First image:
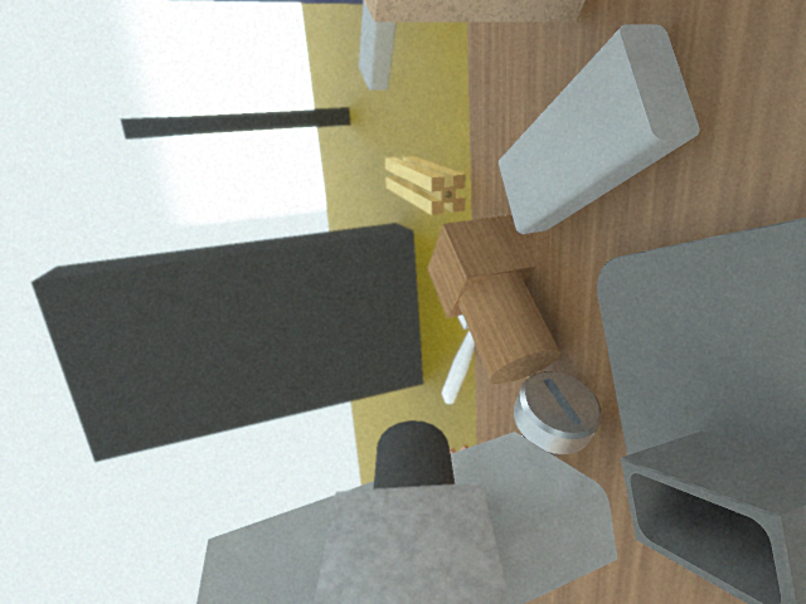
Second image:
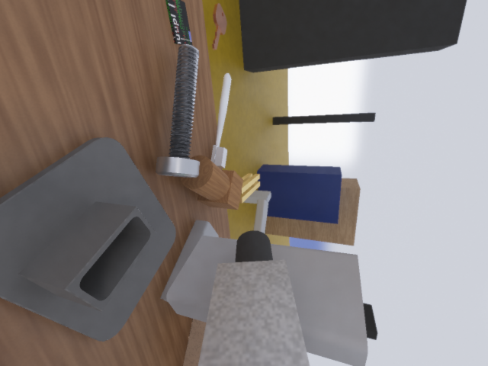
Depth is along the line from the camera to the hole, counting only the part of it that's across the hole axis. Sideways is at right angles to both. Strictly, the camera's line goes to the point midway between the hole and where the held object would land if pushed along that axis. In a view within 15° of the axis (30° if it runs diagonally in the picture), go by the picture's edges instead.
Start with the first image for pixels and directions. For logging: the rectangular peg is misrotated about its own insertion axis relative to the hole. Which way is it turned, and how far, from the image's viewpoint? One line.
clockwise 7 degrees
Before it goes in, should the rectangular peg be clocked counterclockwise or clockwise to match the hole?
counterclockwise
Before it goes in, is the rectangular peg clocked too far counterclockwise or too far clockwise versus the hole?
clockwise
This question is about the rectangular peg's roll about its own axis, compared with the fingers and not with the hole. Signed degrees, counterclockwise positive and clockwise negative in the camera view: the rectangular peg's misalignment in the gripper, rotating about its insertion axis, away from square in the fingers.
14°
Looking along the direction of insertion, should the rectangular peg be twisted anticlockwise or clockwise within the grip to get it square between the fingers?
clockwise
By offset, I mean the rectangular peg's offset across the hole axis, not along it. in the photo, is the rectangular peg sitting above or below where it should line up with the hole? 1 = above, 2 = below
1
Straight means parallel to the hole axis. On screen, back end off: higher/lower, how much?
Lower, 3°
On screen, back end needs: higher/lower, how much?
Higher, 3°
